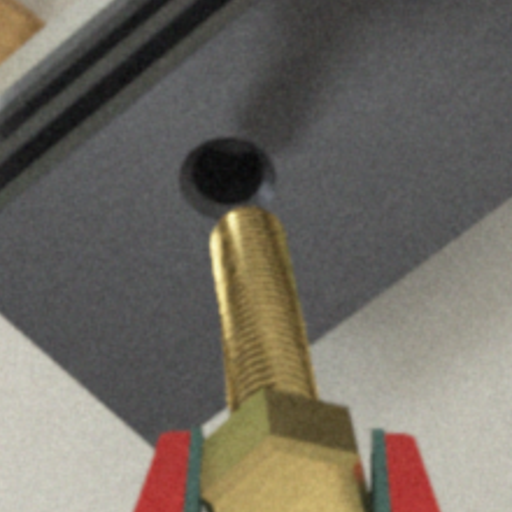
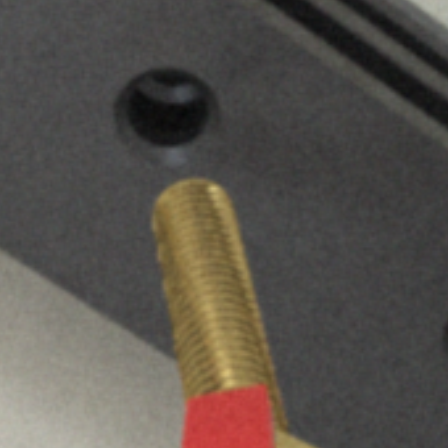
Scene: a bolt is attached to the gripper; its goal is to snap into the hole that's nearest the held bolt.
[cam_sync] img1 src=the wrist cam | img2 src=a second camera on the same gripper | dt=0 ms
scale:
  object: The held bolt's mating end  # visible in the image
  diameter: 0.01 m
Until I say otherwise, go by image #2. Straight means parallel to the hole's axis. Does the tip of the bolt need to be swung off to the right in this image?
Yes.
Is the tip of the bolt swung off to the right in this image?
No.
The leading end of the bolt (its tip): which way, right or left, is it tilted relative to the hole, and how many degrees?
Left, 9°
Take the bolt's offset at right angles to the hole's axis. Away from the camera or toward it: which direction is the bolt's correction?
Toward the camera.
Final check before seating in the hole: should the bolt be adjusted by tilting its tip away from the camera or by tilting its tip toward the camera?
It should be adjusted by tilting its tip 3° away from the camera.
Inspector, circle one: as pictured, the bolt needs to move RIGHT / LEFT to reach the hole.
Left
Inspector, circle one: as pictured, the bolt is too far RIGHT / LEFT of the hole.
Right
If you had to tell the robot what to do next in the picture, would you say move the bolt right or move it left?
I'd say move it left.
